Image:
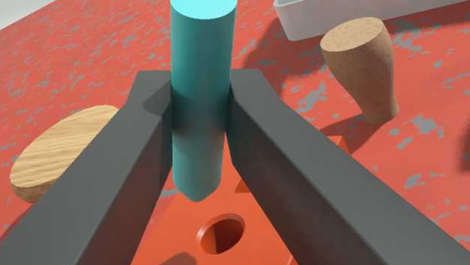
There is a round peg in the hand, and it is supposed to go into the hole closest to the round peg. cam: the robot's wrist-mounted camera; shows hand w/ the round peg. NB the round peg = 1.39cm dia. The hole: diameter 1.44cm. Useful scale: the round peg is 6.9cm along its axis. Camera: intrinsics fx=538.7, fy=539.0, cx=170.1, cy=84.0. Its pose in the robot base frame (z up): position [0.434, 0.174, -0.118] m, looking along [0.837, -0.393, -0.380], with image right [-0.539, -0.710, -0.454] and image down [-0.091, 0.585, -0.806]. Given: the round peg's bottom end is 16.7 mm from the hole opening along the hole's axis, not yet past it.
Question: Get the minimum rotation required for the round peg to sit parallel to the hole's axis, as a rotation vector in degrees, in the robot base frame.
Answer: [-9, 31, 0]

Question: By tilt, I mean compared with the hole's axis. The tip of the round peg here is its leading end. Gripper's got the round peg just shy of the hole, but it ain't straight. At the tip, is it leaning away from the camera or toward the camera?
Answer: Away

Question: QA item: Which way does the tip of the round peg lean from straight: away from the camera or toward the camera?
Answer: The tip leans 26.4° away from the camera.

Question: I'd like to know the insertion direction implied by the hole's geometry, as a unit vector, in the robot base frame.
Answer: [0.00, 0.00, -1.00]

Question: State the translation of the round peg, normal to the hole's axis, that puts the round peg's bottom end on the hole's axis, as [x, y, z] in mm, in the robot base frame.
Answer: [-0.2, 0.0, 0.0]

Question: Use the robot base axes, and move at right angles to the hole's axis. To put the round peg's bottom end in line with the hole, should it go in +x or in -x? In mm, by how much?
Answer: -x, 0.2 mm

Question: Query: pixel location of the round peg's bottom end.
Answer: (196, 193)

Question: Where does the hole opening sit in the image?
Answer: (220, 233)

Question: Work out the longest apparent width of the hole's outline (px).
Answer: 47 px

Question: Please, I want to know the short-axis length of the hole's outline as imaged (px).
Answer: 30 px

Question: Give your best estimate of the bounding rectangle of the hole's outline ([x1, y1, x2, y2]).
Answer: [199, 216, 241, 251]

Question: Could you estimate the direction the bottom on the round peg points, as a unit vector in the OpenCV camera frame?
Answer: [0.01, 0.72, 0.69]

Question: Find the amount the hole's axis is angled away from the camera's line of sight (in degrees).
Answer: 51.8°

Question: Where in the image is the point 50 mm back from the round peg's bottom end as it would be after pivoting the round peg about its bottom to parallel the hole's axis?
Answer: (112, 54)

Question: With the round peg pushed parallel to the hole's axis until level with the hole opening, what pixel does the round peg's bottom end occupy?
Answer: (219, 233)
